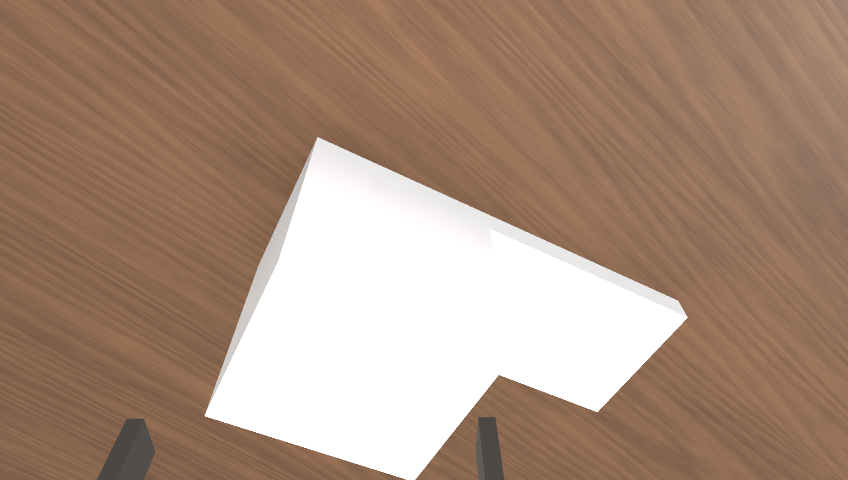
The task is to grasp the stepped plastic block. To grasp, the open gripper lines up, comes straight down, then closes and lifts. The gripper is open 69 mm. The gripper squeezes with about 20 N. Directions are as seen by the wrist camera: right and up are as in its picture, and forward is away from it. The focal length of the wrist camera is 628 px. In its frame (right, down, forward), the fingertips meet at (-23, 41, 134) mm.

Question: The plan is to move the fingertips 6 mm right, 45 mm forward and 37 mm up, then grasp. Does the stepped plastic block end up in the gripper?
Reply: No

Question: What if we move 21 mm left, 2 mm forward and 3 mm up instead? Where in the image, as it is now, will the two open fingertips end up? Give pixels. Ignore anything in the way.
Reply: (59, 417) and (380, 415)

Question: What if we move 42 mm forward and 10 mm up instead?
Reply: (217, 348) and (463, 347)
